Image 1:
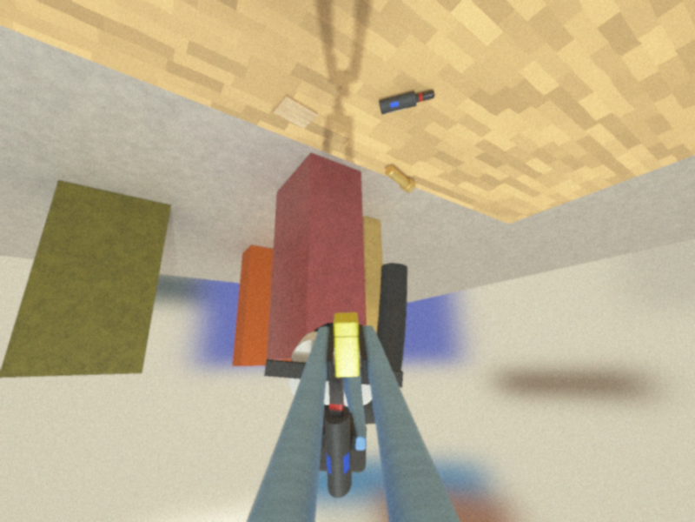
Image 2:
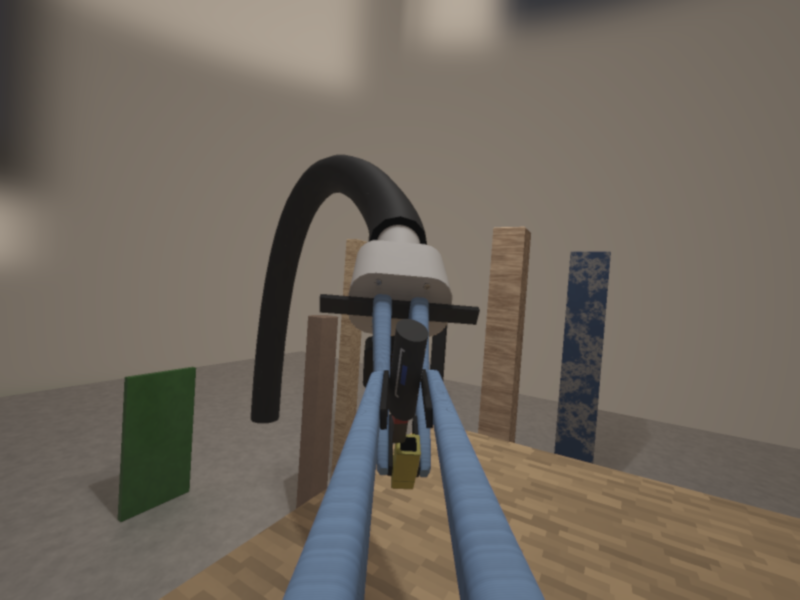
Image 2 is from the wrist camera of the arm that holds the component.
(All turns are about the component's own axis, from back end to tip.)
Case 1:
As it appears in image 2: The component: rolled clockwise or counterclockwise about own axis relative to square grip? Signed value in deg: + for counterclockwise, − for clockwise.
+12.4
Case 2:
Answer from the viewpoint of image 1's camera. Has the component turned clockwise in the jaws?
Yes
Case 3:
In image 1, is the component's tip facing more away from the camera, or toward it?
Toward
